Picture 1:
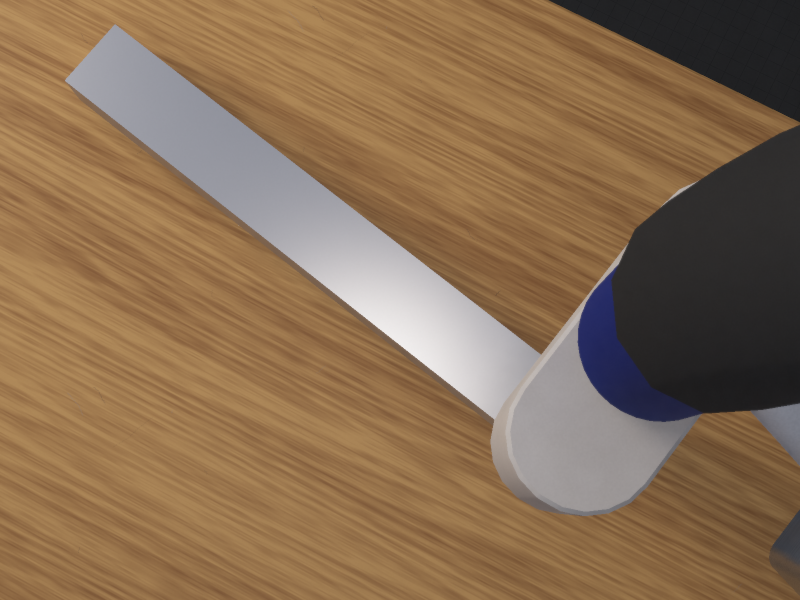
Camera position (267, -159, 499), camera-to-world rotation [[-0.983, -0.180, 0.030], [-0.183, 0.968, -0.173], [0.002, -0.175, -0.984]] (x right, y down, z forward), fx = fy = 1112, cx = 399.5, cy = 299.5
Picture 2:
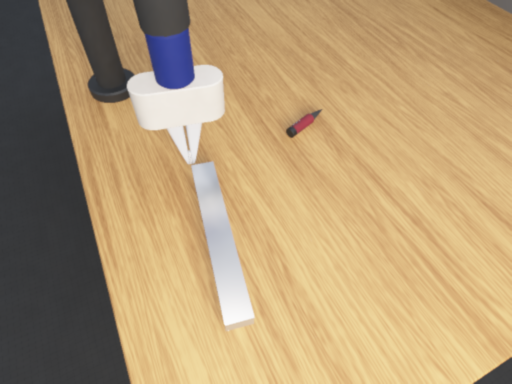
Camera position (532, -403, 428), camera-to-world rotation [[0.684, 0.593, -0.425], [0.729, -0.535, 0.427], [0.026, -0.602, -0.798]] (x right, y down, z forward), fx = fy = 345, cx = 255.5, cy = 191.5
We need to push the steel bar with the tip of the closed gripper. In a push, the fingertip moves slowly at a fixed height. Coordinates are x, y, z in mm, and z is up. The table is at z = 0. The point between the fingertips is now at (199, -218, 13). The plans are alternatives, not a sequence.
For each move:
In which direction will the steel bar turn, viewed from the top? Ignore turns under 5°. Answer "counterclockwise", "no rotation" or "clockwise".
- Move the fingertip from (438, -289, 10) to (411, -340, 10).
clockwise
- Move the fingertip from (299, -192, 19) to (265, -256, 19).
counterclockwise
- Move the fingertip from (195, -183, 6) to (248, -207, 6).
no rotation
